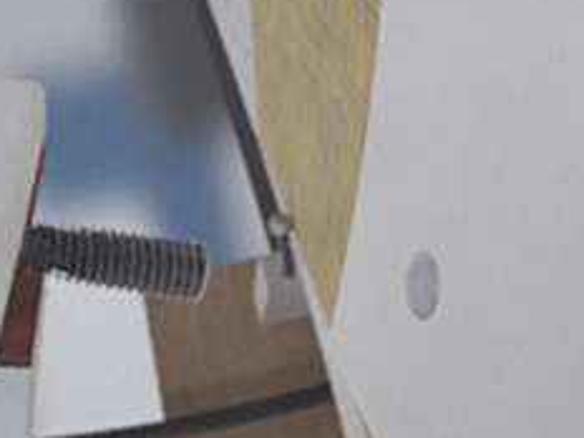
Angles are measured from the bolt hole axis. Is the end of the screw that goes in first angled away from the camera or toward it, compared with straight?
away

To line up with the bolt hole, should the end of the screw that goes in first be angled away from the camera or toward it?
toward

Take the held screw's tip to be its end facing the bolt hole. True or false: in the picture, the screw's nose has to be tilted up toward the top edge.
True

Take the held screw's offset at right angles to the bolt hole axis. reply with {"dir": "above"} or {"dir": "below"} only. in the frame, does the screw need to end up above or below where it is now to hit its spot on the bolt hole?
{"dir": "below"}

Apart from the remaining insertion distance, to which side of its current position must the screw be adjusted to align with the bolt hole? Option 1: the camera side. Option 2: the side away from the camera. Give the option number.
1

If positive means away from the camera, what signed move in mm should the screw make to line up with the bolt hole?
-3 mm

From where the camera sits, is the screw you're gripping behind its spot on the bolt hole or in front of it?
Behind
